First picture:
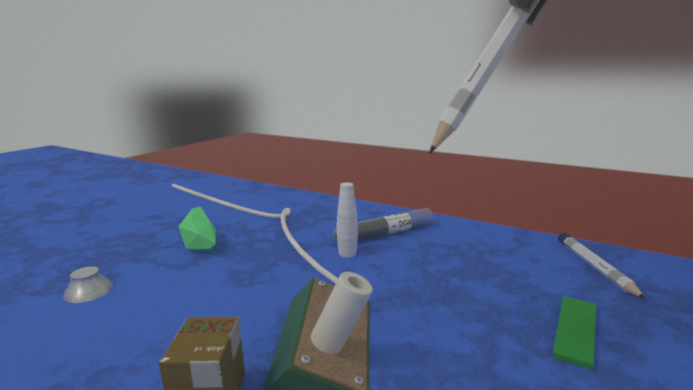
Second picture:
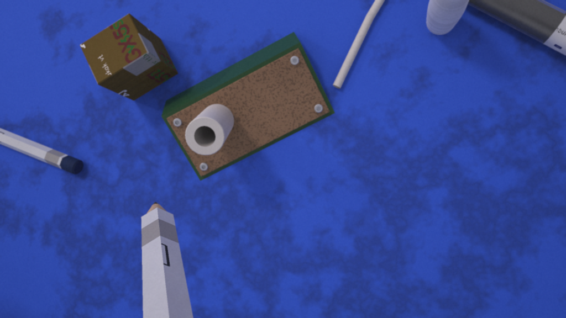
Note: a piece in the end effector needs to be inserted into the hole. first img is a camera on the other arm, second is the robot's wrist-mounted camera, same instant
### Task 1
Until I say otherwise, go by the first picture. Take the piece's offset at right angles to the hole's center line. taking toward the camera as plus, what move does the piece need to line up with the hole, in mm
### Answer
-2.4 mm
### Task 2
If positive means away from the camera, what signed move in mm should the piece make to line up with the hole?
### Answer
+2.4 mm
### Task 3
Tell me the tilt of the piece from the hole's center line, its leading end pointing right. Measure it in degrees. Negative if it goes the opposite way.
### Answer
-5
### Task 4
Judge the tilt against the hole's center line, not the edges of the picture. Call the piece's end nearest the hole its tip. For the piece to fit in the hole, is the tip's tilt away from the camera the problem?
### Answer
No
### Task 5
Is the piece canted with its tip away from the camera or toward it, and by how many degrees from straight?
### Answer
Tip toward the camera, 17°
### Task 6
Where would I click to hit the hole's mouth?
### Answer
(356, 282)
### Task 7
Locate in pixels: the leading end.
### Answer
(429, 153)
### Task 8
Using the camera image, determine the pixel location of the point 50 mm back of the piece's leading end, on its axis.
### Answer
(481, 72)
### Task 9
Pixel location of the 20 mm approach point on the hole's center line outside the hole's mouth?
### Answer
(370, 255)
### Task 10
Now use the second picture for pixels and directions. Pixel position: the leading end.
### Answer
(155, 203)
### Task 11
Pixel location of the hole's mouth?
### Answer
(204, 136)
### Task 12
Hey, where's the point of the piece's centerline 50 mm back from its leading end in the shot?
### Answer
(163, 280)
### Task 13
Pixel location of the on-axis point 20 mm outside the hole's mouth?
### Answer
(197, 145)
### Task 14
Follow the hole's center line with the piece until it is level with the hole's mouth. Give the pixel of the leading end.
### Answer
(202, 142)
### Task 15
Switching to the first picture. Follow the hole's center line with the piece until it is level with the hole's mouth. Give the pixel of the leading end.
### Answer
(360, 286)
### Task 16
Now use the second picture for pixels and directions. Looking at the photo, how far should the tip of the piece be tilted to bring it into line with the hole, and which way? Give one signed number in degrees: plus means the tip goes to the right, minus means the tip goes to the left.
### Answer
18°
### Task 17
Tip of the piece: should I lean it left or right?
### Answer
Right.
